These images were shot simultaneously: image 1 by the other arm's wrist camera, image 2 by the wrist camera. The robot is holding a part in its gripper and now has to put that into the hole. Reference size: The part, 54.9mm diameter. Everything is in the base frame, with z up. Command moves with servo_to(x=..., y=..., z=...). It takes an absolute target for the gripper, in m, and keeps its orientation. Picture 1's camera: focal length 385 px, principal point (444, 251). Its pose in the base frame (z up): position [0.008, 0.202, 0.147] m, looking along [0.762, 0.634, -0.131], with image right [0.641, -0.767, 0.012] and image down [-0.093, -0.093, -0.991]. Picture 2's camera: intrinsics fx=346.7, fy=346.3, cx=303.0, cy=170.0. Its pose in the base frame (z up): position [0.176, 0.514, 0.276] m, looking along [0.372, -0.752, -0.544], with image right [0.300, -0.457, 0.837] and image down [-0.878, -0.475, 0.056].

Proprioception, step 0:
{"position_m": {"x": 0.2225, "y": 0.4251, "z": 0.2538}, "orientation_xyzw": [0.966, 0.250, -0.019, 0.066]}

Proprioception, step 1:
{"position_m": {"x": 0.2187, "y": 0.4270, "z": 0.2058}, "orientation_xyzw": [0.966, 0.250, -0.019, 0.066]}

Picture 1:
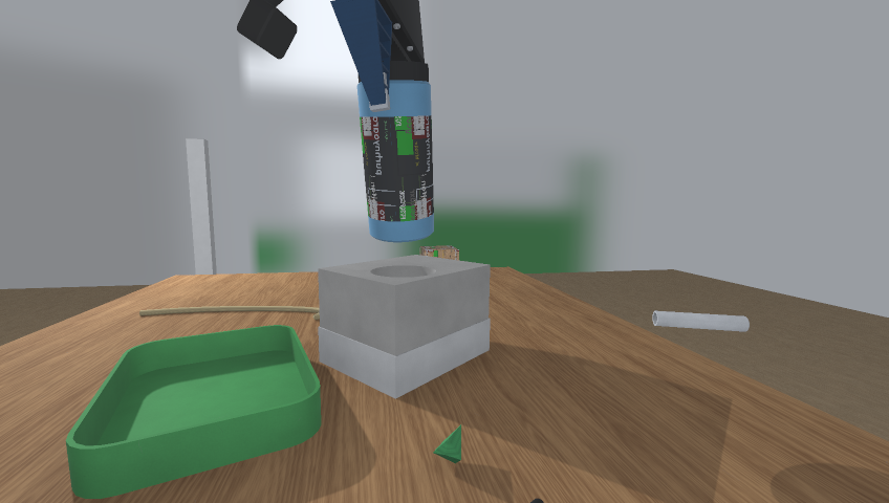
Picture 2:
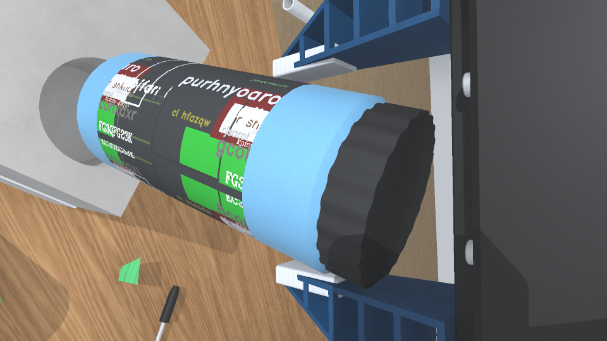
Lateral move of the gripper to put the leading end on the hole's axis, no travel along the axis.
servo_to(x=0.2200, y=0.4270, z=0.2058)
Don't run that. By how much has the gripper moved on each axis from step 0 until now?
{"x": -0.0038, "y": 0.0019, "z": -0.0480}
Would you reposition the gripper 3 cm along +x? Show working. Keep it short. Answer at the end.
Now at {"x": 0.2187, "y": 0.4270, "z": 0.2058}
Move by {"x": 0.0300, "y": 0.0000, "z": 0.0000}
x: 0.2187 + 0.0300 = 0.2487
y: 0.4270 + 0.0000 = 0.4270
z: 0.2058 + 0.0000 = 0.2058
Answer: servo_to(x=0.2487, y=0.4270, z=0.2058)
